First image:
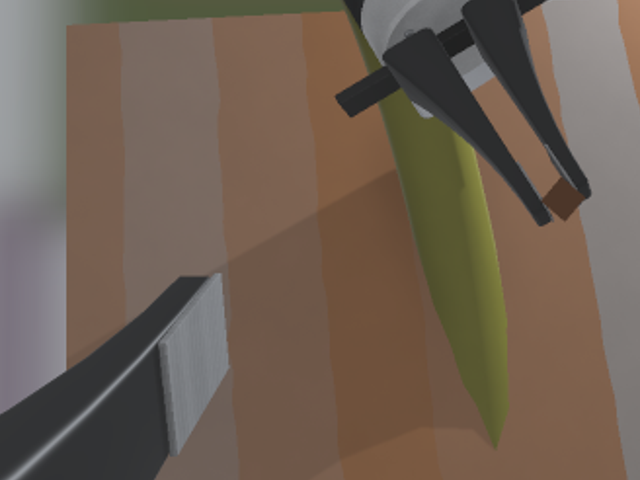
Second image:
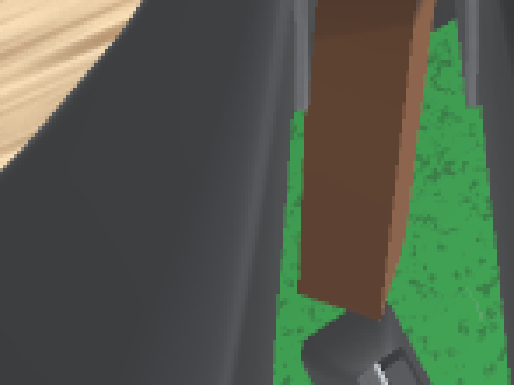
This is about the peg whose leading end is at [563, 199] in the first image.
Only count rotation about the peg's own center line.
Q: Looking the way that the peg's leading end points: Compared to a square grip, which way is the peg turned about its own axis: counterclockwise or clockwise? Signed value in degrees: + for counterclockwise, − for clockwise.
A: -17.7
